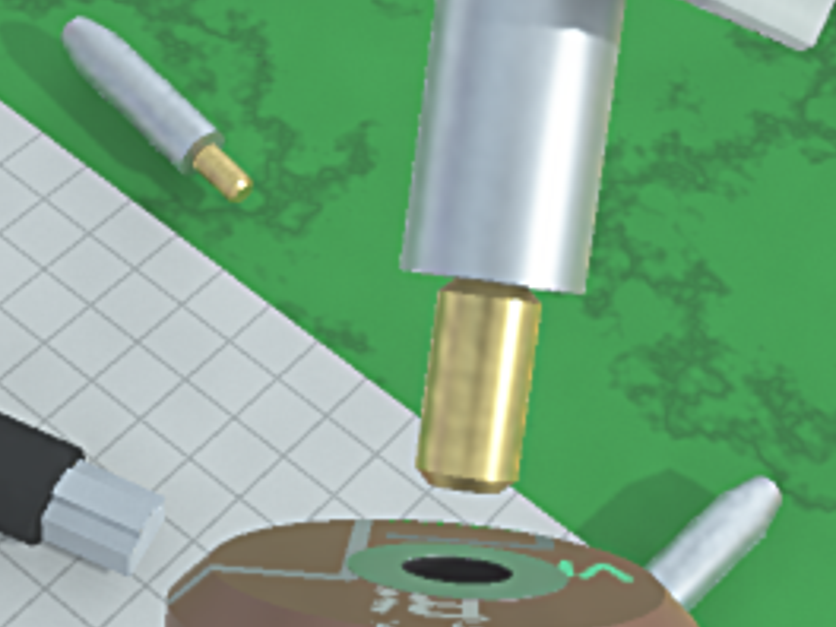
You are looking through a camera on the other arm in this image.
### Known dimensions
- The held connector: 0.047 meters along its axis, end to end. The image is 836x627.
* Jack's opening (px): x=457, y=570
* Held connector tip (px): x=463, y=488
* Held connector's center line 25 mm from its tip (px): x=528, y=14
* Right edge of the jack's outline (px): x=513, y=575
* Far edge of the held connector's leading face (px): x=463, y=485
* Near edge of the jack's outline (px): x=456, y=584
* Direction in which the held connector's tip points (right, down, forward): [-0.13, 0.99, 0.06]
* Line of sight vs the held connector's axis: 85 degrees
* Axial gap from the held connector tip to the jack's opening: 4.5 mm
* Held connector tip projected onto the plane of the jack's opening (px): x=457, y=570
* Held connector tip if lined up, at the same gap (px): x=463, y=488
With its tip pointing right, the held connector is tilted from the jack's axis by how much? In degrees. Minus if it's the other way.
-3
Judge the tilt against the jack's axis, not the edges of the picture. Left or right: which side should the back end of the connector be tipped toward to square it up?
Left
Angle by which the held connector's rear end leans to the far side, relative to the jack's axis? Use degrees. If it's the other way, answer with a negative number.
+6
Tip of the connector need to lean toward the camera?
No
